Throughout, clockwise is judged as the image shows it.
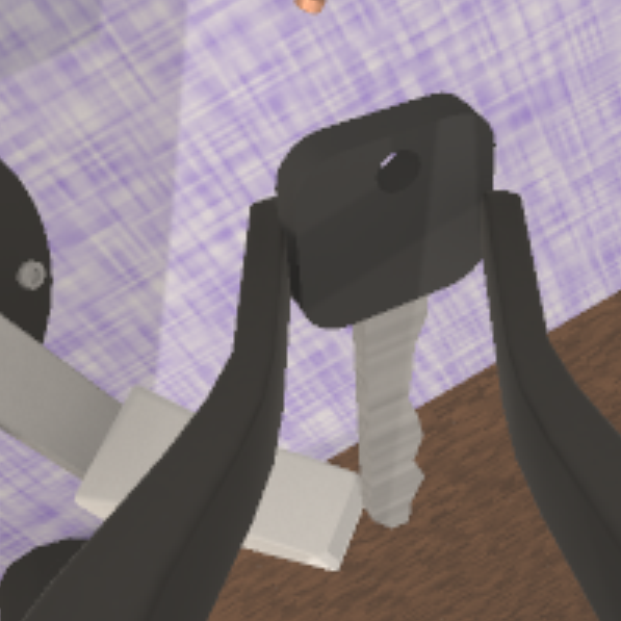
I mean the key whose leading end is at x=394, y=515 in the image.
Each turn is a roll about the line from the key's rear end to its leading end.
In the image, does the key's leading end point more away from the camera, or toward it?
Away

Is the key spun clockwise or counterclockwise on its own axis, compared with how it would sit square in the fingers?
Counterclockwise

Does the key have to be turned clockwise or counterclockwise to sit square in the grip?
Clockwise
